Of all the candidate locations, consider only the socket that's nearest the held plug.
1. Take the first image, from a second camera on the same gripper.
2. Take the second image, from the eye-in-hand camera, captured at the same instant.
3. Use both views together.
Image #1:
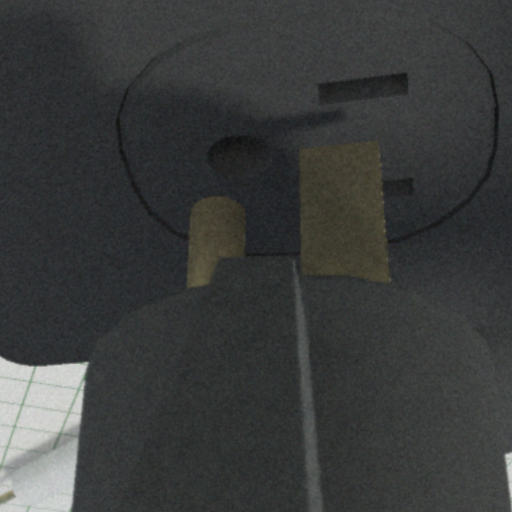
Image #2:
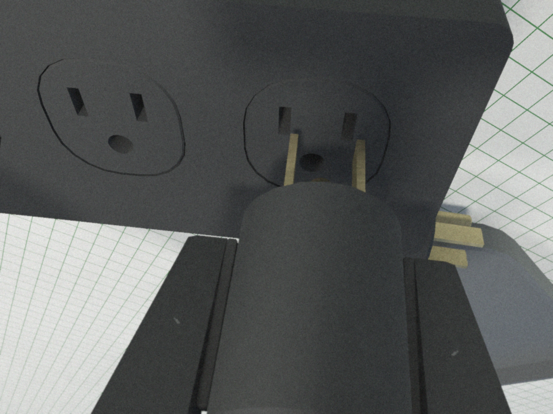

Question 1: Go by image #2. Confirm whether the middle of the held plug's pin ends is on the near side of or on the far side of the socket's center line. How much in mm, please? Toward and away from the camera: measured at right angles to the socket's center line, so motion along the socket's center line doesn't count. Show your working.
Image #2: tip at [323, 164], socket at [314, 143]
Image #1: tip at [285, 203], socket at [307, 149]
Let g be the gap along the axis, d the offset away from image #2's camera, and s the offset to the right in image #2
s ≈ 2.2 mm
In image #2 it looks 4.2 mm out along the axis: 0.69 g + 0.73 d - 0.01 s = 4.2
In image #1 it looks -2.1 mm across the axis (right is positive): -0.99 d + 0.1 s = -2.1
Solving: g = 3.6 mm, d = 2.3 mm
=> far side, 2.3 mm

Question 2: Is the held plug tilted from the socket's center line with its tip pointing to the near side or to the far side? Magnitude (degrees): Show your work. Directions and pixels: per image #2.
If it were straight, the held plug would be seen about 46° from end-on
It's seen about 47° from end-on
Its back end leans 47 - 46 = 1° to the far side, so its tip points to the near side
=> near side, 1 degree
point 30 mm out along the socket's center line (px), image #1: [324, 465]
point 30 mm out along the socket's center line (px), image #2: [302, 266]
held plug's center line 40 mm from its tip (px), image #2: [311, 354]
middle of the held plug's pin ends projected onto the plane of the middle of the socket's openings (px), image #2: [324, 152]
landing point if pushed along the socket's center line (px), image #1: [284, 170]
